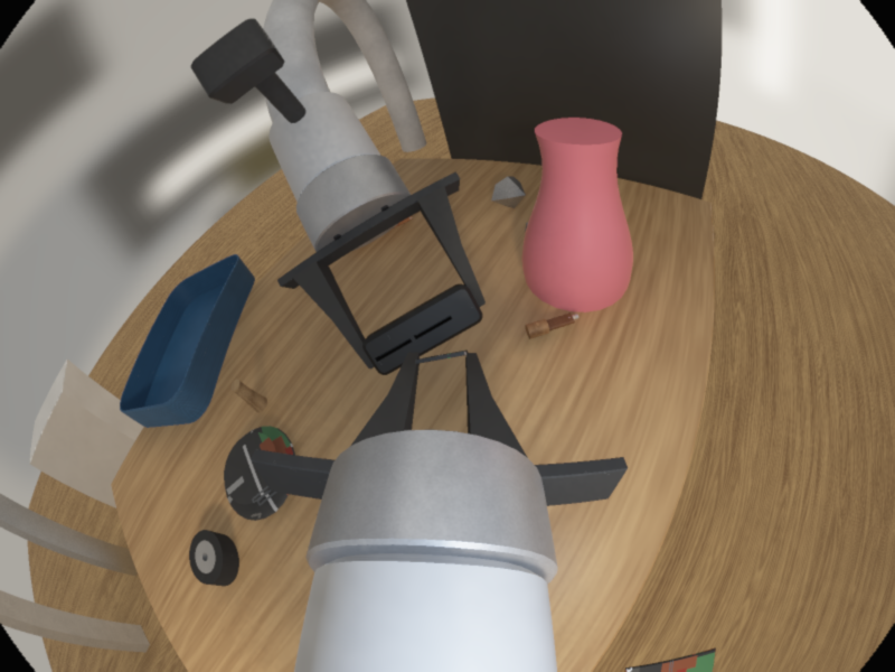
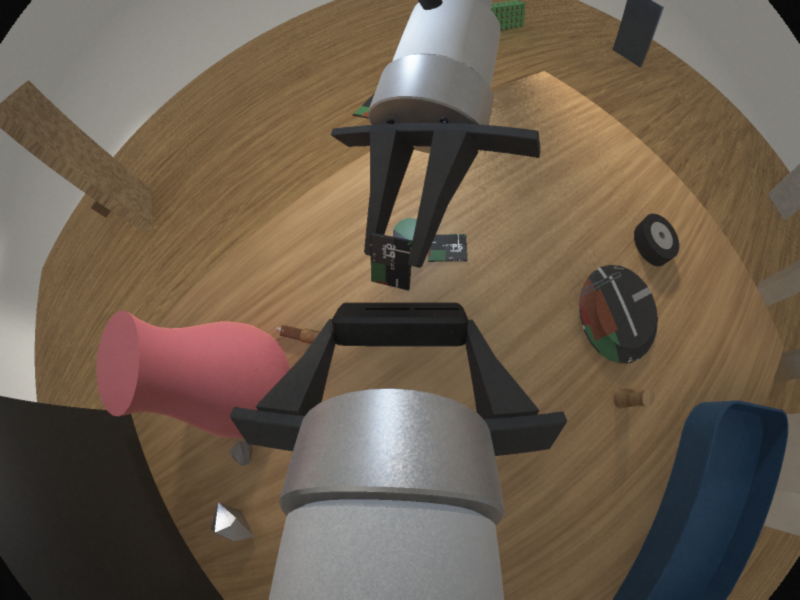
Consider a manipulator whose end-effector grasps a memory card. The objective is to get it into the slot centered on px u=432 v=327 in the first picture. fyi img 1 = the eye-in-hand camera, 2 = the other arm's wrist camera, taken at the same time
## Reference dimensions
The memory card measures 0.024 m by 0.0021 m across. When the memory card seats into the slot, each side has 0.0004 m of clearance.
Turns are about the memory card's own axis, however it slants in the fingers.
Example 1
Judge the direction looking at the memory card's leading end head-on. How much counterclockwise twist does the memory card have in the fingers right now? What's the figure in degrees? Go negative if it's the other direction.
-11
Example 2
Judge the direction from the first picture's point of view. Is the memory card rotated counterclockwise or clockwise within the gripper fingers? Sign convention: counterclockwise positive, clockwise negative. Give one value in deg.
11
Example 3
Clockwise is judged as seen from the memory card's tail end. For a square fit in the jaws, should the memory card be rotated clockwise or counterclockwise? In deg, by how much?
clockwise, 11°
